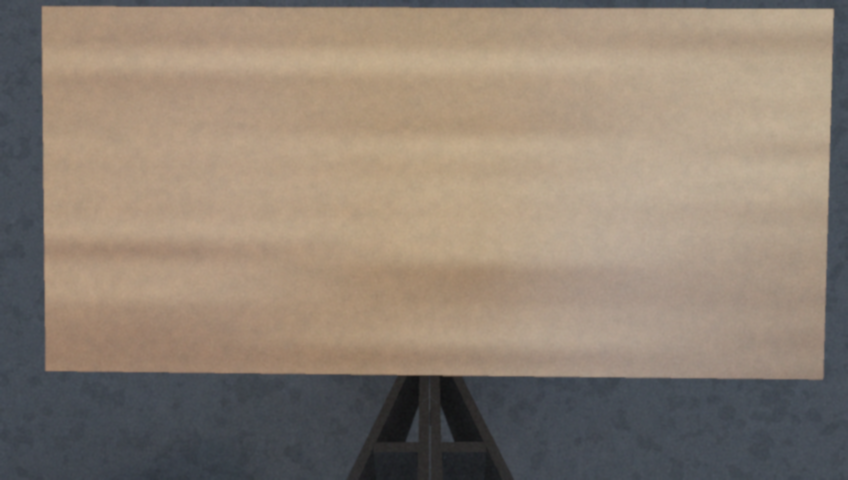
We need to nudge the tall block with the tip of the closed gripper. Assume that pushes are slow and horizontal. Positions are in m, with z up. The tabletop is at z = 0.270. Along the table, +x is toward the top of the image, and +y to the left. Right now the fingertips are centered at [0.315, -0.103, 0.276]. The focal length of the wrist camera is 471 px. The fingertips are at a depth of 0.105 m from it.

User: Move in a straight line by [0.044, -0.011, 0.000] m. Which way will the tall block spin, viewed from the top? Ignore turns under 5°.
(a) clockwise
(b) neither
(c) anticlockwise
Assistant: c

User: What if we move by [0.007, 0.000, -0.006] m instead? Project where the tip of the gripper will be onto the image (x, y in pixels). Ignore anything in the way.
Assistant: [429, 334]
